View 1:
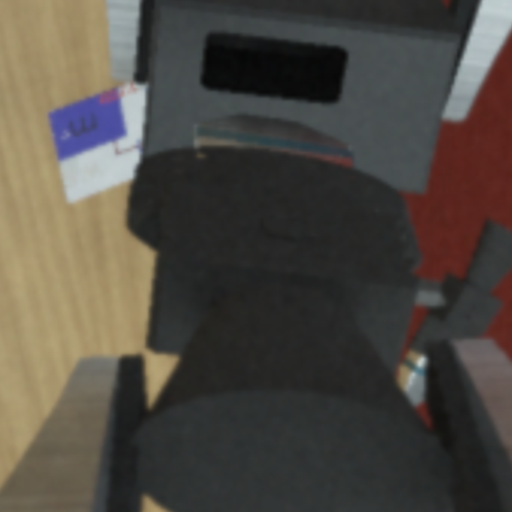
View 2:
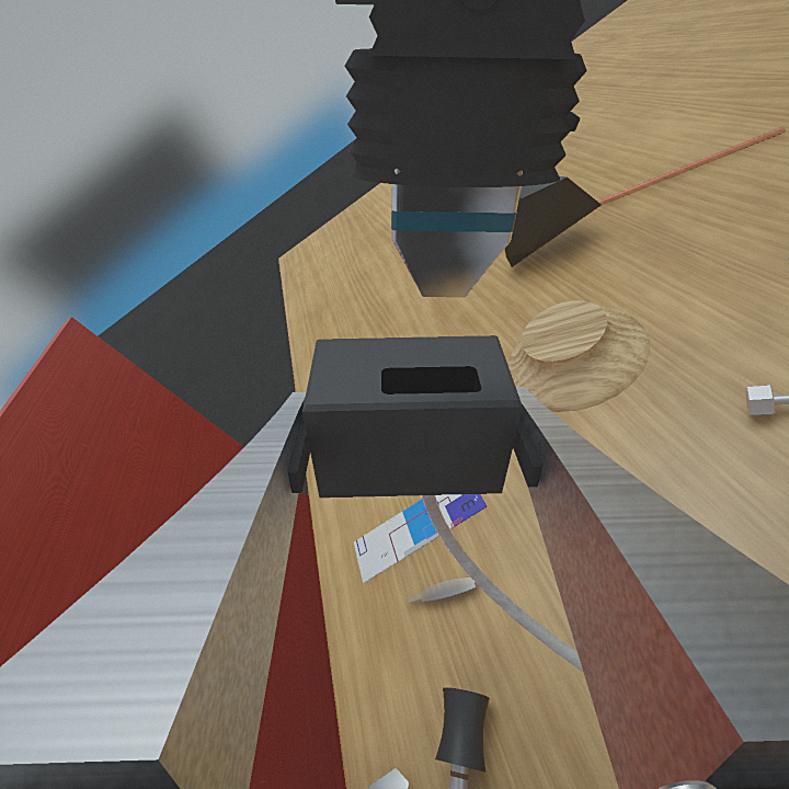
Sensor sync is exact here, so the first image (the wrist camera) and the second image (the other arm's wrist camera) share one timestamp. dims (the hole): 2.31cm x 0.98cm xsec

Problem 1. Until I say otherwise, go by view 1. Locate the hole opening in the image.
(273, 68)
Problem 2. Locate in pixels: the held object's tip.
(267, 128)
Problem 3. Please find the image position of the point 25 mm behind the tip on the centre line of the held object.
(272, 198)
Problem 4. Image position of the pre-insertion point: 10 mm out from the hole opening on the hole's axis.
(277, 91)
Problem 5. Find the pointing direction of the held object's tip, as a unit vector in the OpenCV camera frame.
[-0.02, -0.52, 0.85]
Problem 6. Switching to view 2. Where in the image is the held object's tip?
(443, 292)
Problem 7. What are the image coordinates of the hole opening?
(430, 379)
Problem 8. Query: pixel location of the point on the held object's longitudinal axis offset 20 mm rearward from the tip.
(453, 191)
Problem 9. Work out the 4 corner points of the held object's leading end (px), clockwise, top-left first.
(421, 288), (464, 288), (466, 297), (422, 296)
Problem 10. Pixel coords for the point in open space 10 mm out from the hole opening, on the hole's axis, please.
(432, 344)
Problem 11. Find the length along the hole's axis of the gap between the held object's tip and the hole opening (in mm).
21.8
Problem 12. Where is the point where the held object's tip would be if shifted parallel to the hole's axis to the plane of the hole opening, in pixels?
(437, 375)
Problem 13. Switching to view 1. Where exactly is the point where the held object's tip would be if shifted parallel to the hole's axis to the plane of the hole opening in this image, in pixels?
(260, 75)
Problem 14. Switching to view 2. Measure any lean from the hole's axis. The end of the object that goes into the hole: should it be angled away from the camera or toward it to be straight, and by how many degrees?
Toward the camera, 2°
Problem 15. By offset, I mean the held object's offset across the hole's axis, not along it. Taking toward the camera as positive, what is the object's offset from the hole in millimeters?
-1.6 mm
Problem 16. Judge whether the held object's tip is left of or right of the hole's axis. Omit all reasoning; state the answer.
Right
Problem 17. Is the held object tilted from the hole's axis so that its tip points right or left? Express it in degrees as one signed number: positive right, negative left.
-2
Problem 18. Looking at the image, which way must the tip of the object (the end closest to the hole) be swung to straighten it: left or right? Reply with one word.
right
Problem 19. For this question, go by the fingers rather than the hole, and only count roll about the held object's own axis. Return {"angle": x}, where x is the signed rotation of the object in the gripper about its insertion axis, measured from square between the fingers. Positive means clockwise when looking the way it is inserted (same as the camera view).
{"angle": 11}
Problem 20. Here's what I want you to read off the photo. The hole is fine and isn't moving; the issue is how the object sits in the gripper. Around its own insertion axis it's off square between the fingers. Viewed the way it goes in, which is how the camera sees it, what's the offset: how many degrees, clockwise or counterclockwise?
11 degrees clockwise
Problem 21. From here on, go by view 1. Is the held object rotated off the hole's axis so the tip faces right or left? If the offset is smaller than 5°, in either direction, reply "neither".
neither
